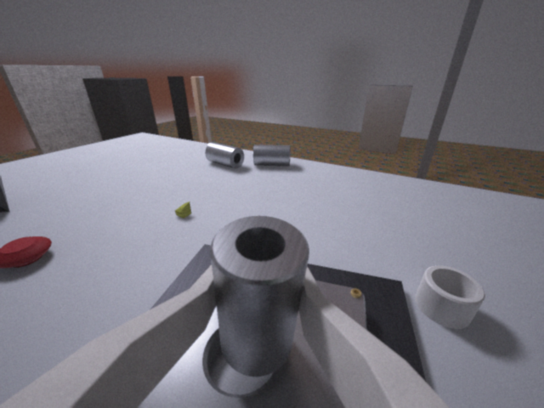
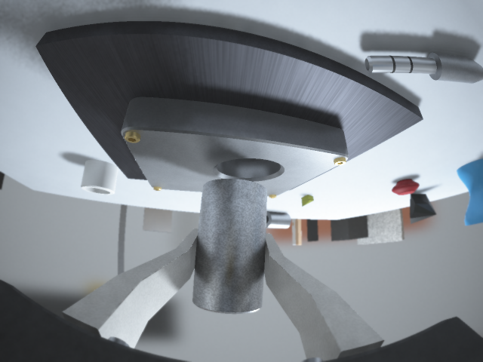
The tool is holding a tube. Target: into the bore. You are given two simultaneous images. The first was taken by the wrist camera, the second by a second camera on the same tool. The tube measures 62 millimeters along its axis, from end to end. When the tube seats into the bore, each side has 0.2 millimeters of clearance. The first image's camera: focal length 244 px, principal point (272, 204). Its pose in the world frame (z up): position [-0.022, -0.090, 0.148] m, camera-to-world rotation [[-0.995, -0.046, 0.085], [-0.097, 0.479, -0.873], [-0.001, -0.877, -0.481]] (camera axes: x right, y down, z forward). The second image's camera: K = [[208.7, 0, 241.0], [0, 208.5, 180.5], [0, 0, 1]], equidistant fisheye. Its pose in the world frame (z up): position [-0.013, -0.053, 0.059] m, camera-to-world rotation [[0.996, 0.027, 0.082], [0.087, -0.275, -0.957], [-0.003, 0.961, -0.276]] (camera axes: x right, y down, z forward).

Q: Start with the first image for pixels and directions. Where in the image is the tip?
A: (256, 336)
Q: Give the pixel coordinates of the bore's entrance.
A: (242, 351)
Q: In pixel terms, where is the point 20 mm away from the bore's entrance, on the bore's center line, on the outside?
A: (239, 326)
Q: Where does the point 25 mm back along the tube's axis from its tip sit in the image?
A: (258, 305)
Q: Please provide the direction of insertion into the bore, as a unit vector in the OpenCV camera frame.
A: [0.00, 0.88, 0.48]
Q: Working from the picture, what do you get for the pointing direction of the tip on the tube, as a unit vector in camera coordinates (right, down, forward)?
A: [-0.05, 0.84, 0.55]
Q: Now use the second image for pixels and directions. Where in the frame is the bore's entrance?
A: (248, 171)
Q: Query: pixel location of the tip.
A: (234, 190)
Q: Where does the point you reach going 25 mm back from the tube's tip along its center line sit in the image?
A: (231, 235)
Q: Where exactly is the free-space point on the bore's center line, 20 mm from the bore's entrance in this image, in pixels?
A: (248, 207)
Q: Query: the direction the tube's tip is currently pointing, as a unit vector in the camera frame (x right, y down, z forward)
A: [0.06, -0.94, 0.35]
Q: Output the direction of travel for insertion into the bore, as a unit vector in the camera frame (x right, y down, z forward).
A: [0.00, -0.96, 0.28]
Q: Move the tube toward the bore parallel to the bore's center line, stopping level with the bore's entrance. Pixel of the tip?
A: (235, 172)
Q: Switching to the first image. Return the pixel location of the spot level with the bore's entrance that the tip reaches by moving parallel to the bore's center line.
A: (257, 348)
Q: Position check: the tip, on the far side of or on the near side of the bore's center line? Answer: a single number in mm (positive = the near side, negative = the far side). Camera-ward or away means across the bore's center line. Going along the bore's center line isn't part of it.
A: -1
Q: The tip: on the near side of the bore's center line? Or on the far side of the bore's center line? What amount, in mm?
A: Far side, 1 mm
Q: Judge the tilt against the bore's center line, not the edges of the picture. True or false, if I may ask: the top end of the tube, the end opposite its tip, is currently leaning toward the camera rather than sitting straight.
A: True
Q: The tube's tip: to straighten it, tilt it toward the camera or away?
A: Toward, by 5°.
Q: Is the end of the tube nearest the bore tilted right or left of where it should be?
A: left
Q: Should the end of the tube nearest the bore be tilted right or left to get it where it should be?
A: right
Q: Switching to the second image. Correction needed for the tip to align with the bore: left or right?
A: Right
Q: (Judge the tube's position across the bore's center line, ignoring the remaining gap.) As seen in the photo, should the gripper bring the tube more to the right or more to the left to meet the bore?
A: It should bring it more to the right.
